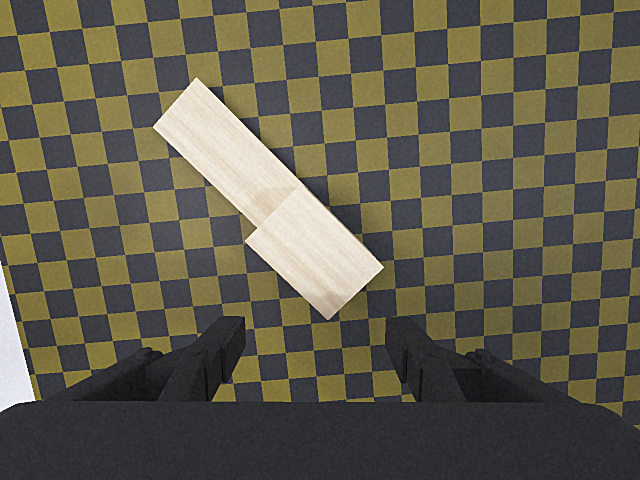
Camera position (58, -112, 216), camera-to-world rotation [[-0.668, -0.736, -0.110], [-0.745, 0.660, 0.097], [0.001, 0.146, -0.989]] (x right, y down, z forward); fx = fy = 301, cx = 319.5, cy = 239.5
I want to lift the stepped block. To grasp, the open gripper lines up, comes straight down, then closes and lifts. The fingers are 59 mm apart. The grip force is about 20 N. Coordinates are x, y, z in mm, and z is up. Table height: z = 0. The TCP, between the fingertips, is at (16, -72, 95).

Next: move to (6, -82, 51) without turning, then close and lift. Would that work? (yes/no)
no

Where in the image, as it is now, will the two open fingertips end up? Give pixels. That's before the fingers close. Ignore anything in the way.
(289, 298) and (393, 298)
